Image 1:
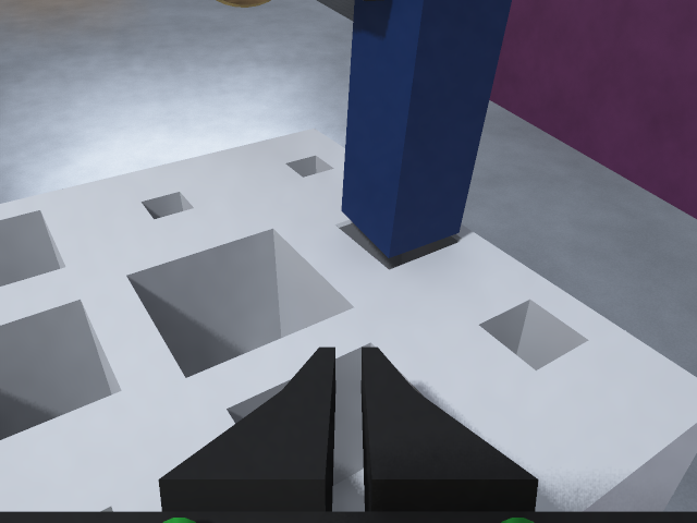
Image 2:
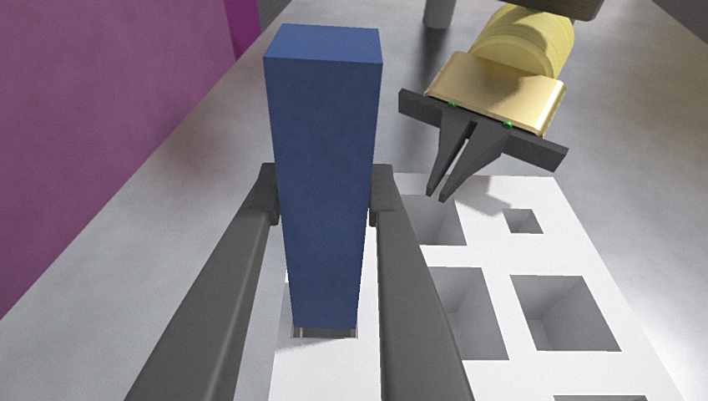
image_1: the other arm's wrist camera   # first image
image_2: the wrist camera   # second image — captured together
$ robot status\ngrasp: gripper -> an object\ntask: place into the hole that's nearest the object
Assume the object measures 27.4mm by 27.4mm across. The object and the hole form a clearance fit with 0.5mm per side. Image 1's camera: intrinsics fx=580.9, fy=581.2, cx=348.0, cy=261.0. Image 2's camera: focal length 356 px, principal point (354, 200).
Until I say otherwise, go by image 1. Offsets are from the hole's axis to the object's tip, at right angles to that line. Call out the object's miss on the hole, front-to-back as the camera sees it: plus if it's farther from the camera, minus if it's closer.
-0.9 mm
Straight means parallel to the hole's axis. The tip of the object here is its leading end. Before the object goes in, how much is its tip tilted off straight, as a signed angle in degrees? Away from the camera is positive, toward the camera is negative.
+4°
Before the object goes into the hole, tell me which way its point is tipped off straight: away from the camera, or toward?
Away
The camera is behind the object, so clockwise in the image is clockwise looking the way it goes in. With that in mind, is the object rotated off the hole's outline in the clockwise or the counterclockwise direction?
It's rotated off in the clockwise direction.
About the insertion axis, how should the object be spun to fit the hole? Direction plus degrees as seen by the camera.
CCW 2°
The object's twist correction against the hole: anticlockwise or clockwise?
The twist correction is anticlockwise.
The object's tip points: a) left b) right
a
